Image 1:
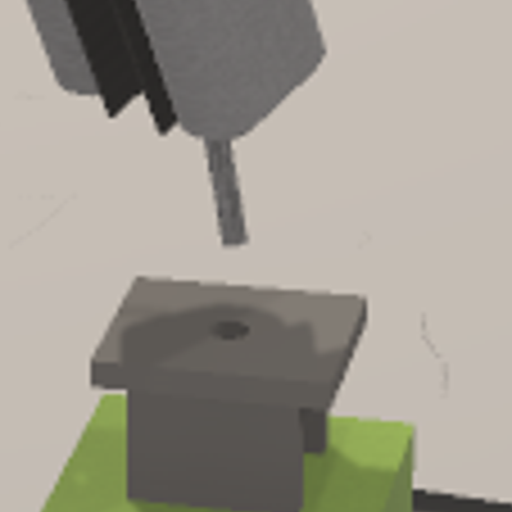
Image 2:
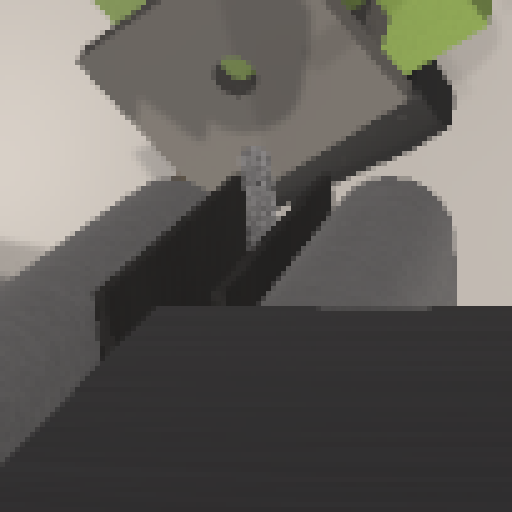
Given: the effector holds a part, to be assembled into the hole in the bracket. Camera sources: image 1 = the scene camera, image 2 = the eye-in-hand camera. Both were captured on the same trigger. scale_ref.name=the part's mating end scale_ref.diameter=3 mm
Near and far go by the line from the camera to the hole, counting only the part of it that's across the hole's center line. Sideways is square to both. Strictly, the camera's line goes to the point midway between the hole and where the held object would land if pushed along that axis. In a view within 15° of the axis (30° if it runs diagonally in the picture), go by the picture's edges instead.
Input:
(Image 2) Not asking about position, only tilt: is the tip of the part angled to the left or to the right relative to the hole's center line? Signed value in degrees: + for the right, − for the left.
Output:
-14
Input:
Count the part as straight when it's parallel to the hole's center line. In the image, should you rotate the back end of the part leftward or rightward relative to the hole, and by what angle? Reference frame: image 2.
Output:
Leftward, 14°
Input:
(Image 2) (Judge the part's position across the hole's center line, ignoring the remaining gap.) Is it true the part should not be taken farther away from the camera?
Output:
Yes
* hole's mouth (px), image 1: (228, 330)
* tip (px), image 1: (235, 243)
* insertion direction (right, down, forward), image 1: [0.08, 0.90, 0.43]
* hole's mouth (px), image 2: (235, 77)
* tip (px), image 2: (254, 157)
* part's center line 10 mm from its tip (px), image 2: (261, 221)
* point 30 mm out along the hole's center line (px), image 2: (157, 270)
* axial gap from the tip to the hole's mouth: 8.0 mm
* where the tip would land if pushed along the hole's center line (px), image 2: (270, 112)
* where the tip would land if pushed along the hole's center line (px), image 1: (234, 310)
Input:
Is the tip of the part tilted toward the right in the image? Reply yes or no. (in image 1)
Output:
yes
